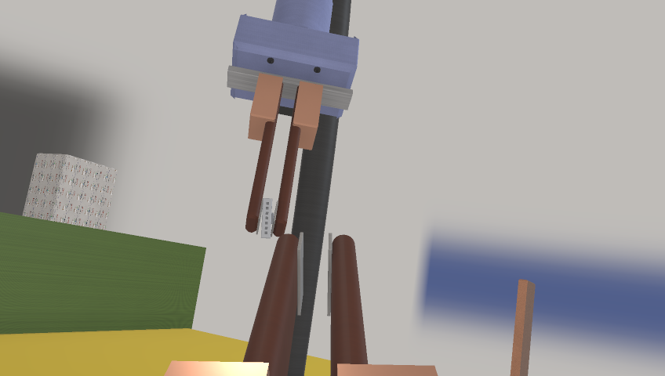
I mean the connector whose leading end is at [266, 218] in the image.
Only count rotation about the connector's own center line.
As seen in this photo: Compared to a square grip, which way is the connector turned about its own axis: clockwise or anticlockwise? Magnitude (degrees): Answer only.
Anticlockwise, 7°
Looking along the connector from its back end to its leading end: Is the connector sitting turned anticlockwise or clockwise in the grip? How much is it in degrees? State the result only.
Clockwise, 7°
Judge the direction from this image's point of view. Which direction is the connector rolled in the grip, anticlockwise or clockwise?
Anticlockwise
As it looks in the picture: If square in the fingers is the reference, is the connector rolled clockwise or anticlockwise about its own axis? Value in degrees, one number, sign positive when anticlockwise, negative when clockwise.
7
